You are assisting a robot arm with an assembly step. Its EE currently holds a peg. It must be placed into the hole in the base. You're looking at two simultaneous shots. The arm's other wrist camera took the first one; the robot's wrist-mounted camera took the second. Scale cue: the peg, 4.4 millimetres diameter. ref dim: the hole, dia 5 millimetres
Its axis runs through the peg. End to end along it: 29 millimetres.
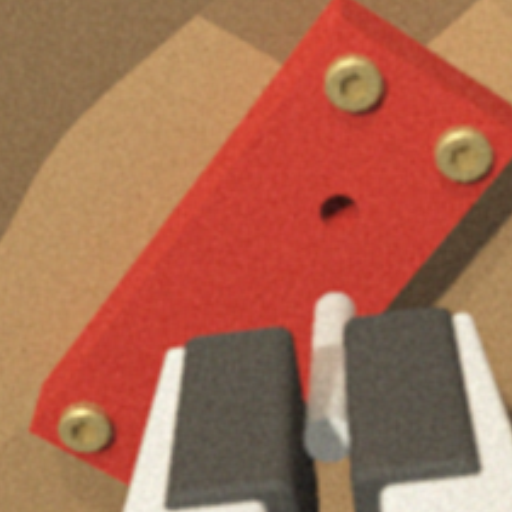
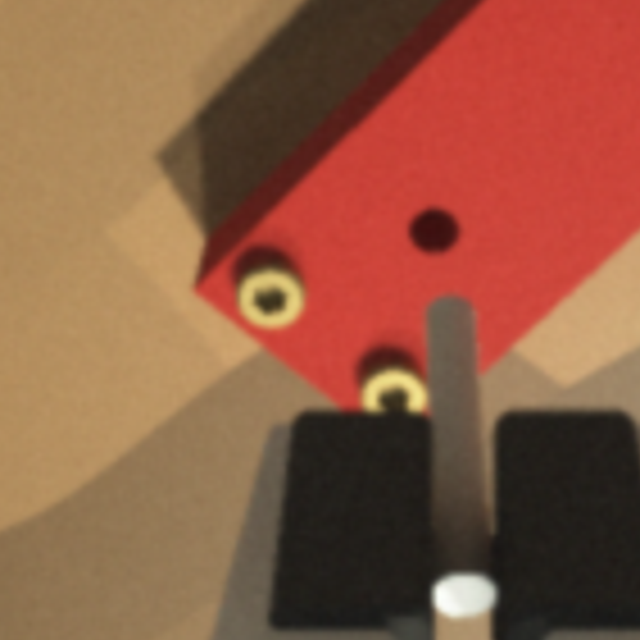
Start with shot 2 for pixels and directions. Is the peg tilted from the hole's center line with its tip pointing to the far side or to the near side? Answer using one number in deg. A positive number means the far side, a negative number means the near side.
-12
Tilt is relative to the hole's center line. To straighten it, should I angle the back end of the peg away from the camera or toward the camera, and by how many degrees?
Toward the camera, 12 degrees
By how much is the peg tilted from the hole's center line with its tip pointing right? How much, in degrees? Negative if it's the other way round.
-1
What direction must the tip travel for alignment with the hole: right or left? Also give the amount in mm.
Left, 1.2 mm
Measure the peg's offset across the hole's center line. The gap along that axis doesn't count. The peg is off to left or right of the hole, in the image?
Right
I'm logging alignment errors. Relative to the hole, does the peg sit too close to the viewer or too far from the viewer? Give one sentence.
It sits too close to the viewer.
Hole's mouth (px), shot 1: (339, 212)
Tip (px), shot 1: (335, 311)
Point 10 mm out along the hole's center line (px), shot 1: (341, 255)
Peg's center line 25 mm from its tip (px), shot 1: (330, 419)
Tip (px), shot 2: (450, 314)
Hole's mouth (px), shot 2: (434, 231)
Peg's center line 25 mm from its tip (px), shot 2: (462, 551)
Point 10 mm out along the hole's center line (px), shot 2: (435, 284)
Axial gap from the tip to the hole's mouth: 18.3 mm
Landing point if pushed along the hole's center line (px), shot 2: (446, 213)
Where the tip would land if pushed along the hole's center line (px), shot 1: (331, 227)
